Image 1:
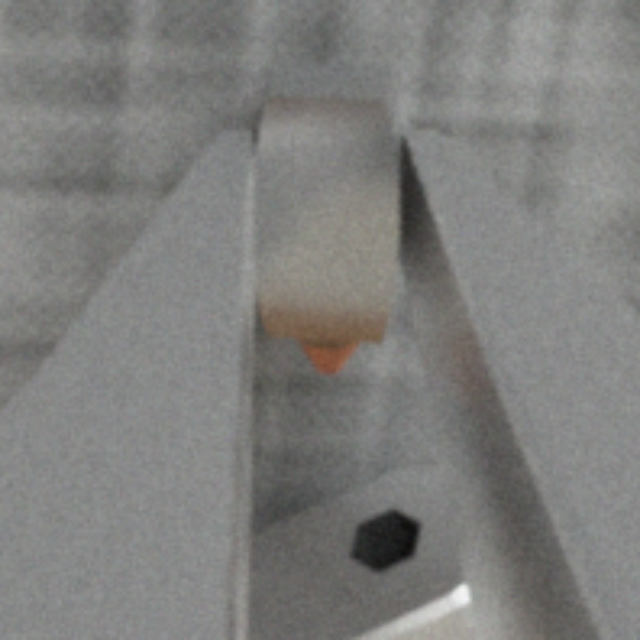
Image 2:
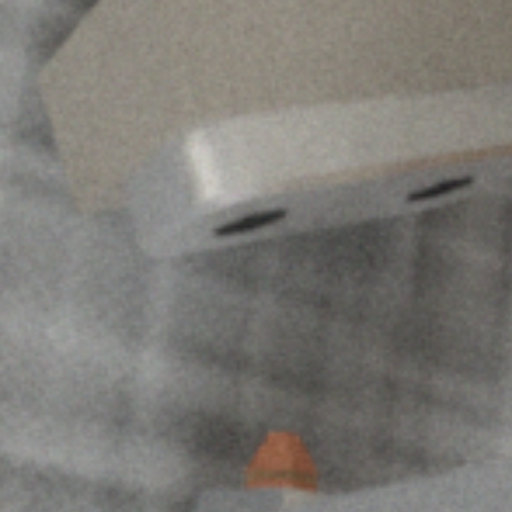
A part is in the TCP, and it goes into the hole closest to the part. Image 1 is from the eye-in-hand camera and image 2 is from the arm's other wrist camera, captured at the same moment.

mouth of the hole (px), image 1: [385, 539]
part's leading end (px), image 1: [327, 367]
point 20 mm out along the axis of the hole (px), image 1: [335, 416]
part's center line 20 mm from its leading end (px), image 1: [329, 212]
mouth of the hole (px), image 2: [250, 223]
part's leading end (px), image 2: [283, 434]
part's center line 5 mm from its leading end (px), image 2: [281, 477]
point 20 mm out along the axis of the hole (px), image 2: [300, 392]
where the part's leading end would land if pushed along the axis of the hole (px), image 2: [225, 234]
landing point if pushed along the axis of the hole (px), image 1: [387, 514]
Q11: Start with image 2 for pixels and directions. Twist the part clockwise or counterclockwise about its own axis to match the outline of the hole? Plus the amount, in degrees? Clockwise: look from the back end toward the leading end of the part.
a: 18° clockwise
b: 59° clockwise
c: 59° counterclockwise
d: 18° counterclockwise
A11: d
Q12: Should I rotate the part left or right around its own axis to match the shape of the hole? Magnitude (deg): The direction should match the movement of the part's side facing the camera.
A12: 18° left
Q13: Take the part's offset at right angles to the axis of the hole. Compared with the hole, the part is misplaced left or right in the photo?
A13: Left
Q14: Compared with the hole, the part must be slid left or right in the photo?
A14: Right
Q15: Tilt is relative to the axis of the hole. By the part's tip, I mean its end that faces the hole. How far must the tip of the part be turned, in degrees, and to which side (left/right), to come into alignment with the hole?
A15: 19 degrees, left
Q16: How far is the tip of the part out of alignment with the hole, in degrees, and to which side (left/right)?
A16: 19 degrees, right
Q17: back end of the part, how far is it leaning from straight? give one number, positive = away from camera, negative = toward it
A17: -8°
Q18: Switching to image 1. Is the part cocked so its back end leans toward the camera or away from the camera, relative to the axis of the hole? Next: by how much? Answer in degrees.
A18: 4° away
